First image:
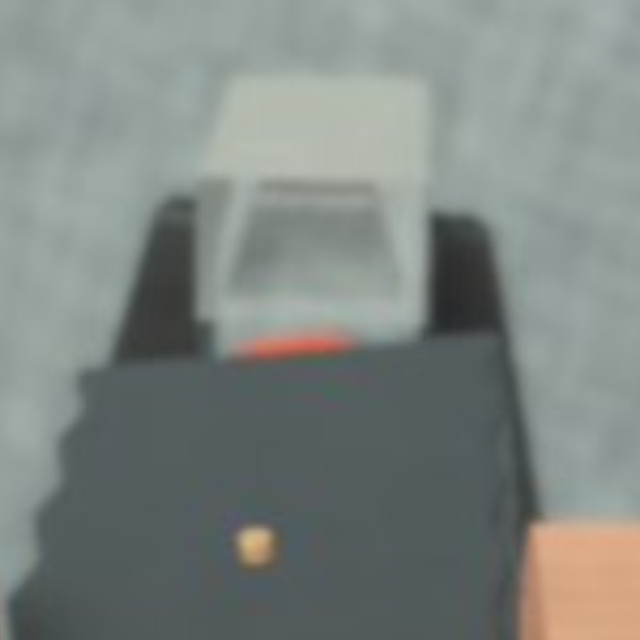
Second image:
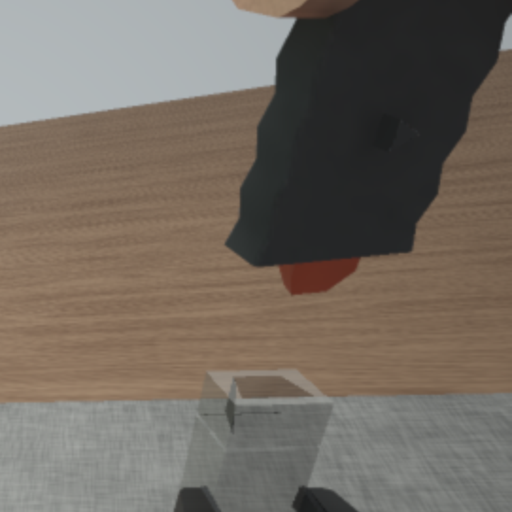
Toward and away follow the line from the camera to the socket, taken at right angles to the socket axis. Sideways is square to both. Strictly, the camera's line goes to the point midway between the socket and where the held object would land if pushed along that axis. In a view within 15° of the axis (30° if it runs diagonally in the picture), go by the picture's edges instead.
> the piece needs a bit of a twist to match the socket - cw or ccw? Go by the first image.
cw

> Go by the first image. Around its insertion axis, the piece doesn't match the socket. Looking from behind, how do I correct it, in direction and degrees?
Clockwise by 7°

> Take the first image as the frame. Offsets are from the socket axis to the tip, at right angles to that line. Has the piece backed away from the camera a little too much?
Yes

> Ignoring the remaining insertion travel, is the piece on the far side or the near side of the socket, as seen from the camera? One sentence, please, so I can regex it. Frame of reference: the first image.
It is on the far side.

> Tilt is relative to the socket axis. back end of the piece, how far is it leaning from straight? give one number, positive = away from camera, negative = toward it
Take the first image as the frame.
+7°

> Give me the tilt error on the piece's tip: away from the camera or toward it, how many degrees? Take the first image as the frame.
Toward the camera, 7°

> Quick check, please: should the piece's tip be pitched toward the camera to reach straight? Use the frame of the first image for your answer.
No
